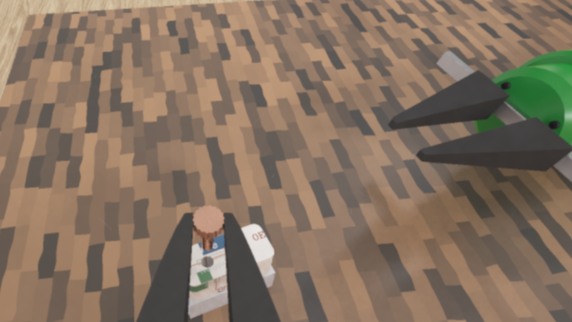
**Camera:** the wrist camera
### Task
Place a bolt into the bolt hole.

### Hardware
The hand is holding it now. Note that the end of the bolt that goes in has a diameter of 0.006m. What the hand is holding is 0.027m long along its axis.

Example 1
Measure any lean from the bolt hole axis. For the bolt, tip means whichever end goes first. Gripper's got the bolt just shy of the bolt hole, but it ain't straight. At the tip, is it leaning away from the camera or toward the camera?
Away

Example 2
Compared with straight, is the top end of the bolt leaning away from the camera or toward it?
Toward

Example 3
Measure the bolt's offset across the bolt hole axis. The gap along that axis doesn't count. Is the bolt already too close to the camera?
No

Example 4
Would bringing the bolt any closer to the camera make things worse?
No
